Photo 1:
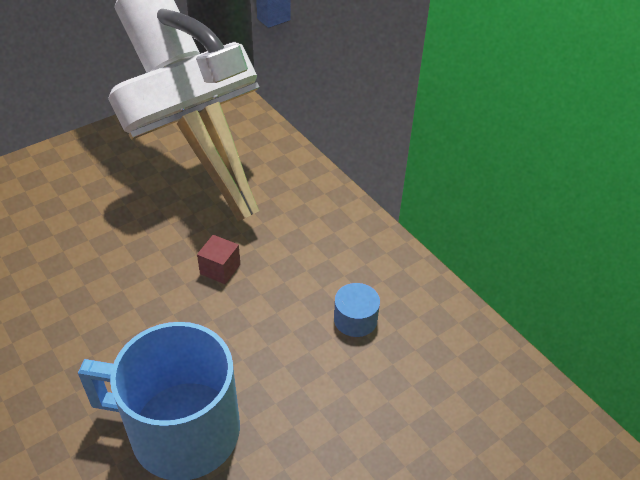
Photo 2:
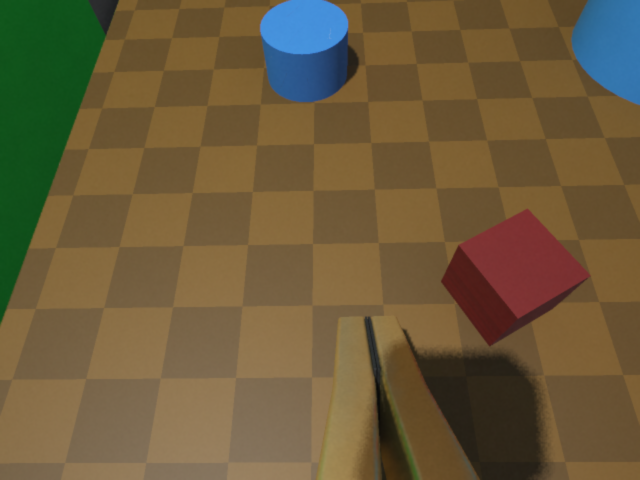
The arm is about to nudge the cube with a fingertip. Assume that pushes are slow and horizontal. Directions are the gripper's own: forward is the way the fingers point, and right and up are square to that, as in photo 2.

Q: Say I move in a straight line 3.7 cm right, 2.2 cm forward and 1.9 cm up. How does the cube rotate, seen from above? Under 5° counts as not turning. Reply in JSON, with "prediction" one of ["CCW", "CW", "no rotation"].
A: {"prediction": "CW"}

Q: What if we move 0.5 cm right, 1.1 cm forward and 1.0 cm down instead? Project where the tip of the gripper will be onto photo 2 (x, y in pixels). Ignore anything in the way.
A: [379, 359]

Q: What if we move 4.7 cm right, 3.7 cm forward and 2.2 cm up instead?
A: [494, 232]

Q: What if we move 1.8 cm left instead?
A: [304, 351]

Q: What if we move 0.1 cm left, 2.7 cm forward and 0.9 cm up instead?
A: [356, 282]
